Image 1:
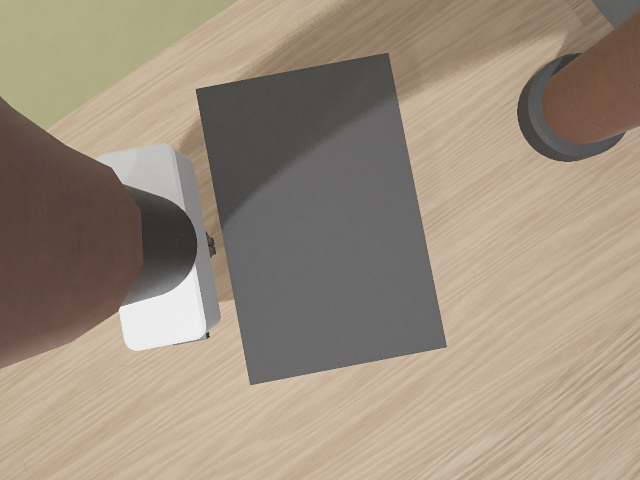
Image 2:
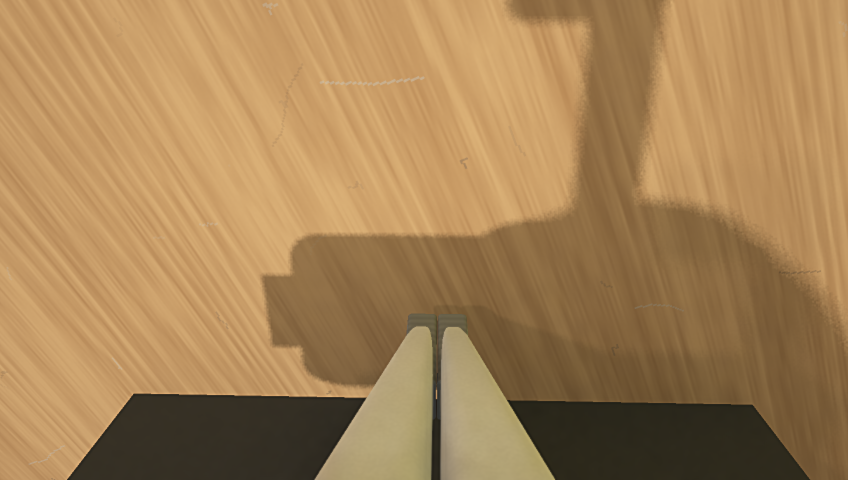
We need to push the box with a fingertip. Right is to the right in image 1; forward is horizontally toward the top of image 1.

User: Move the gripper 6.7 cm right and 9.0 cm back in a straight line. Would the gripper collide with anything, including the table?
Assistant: Yes.
